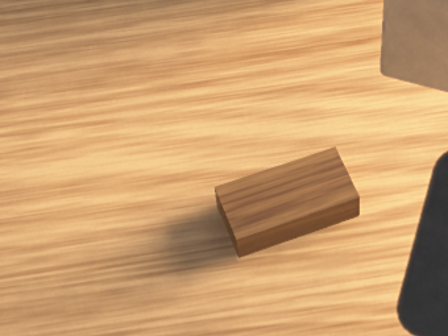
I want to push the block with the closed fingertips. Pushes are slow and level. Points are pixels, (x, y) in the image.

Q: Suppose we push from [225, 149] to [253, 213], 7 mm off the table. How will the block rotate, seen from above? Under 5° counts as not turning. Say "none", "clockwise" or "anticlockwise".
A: anticlockwise
